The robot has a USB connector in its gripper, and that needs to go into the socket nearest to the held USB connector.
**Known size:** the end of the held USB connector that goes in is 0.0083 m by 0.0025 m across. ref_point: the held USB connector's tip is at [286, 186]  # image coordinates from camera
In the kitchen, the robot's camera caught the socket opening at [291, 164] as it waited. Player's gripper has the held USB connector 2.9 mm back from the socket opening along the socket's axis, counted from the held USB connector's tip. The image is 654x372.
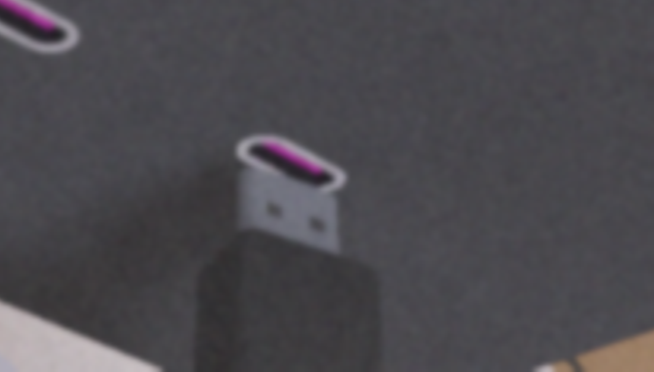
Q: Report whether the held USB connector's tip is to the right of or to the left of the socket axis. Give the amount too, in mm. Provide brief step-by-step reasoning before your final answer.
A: Leading end at [286, 186], socket at [291, 164]
Gap along the axis ≈ 2.9 mm
Pushed straight in, it lands at [286, 150]
Its miss has a component of 4.9 px to the left
Scale that way ≈ 13.05 px/mm
Offset = 4.9 / 13.05 = 0.4 mm
Answer: left, 0.4 mm
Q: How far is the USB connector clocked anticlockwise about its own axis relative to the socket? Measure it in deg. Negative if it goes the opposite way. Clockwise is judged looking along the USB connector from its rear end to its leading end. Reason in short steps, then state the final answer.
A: Across its leading end, its midline runs from [239, 169] to [332, 202]
Matched to the socket, that would run from [248, 162] to [322, 209]
So it's rolled about 15° anticlockwise
Answer: 15
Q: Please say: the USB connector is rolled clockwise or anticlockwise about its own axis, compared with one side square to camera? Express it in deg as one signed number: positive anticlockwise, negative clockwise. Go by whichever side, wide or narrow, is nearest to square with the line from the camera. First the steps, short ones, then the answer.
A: Across its leading end, its midline runs from [239, 169] to [332, 202]
Square to the camera, that would run from [231, 187] to [340, 185]
So it's rolled about 32° clockwise
Answer: -32
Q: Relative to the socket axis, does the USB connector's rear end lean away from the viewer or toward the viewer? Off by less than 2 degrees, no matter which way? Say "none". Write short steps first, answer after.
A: If it were straight, the USB connector would be seen about 63° from end-on
It's seen about 56° from end-on
Its rear end leans 63 - 56 = 7° toward the viewer, so its leading end points away from the viewer
Answer: toward
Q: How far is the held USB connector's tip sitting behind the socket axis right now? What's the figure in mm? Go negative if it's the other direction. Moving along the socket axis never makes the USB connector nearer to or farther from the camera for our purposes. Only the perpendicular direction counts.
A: -2.1
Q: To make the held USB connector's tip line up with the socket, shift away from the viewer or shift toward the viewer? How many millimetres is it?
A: away, 2.1 mm
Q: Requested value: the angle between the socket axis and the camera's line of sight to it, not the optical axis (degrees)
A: 62 degrees
